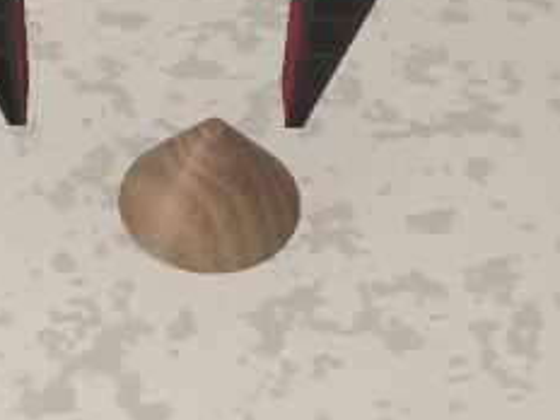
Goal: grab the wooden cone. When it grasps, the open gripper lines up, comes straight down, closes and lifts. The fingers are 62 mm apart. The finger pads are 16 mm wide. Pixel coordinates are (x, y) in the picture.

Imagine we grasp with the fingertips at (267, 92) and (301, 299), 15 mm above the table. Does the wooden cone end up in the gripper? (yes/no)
no
